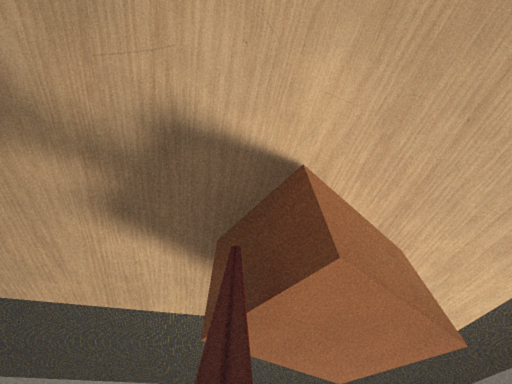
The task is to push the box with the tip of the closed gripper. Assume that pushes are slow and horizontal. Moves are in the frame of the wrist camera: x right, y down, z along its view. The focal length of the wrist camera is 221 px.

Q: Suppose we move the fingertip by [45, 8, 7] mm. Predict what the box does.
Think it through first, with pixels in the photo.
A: The push goes from [236, 249] to [306, 259].
In the photo, it goes mostly right.
The center of mass is at [323, 285]. Projected to the push's height, it's at [327, 299].
The push's line passes above the center of mass.
Pushing right, above the center of mass, turns it clockwise.
Answer: It slides, and turns clockwise by about 10° (seen from above).
